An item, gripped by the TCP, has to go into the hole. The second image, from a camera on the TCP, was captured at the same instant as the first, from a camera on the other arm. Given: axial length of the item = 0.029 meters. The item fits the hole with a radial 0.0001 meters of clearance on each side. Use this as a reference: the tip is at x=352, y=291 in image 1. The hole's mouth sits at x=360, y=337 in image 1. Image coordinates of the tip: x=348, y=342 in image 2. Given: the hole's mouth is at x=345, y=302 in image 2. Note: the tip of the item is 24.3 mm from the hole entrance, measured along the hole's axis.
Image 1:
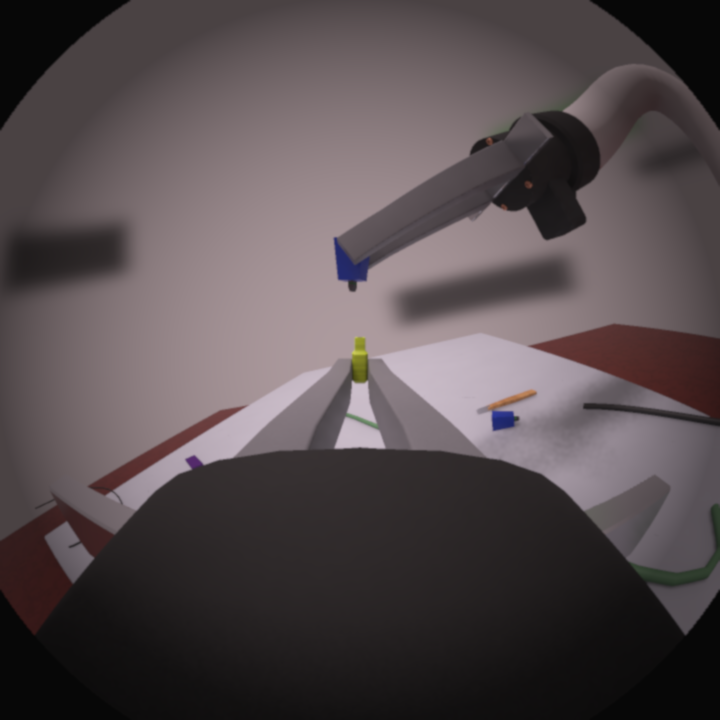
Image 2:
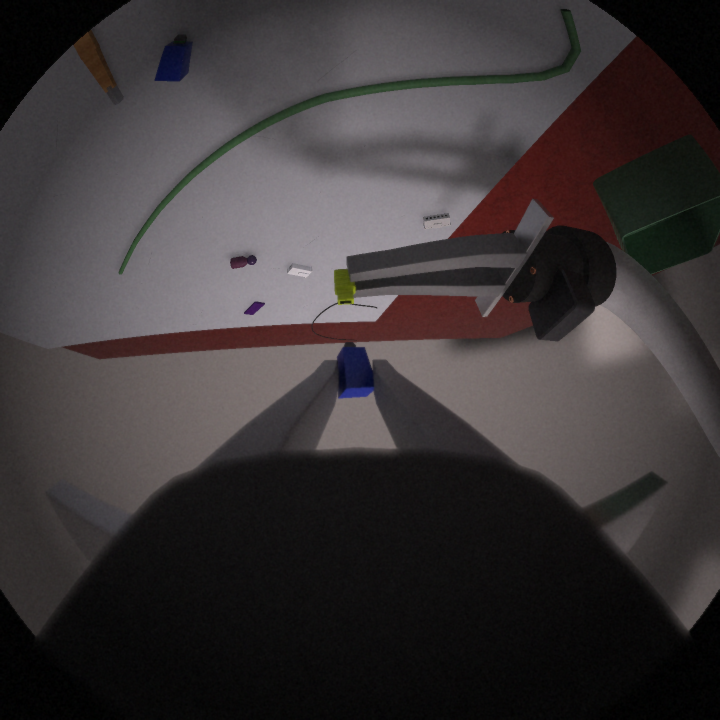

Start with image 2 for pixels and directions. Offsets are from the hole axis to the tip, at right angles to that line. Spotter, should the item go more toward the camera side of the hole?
Yes
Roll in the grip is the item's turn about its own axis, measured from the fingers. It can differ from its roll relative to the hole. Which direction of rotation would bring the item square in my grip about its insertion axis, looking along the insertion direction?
Counterclockwise
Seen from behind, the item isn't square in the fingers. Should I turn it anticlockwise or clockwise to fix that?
anticlockwise
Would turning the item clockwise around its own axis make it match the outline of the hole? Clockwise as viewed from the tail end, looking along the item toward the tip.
No
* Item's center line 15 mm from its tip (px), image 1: x=352, y=263
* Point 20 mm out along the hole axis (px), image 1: x=360, y=299
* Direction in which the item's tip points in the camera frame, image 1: [-0.01, 0.98, 0.20]
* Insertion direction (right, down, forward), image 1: [0.00, 0.99, 0.11]
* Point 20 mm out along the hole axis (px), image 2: x=347, y=332
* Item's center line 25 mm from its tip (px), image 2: x=356, y=386
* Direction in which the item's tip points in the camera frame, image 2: [-0.17, -0.90, 0.40]
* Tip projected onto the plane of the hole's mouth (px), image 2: x=346, y=306
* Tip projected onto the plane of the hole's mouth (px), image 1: x=352, y=337
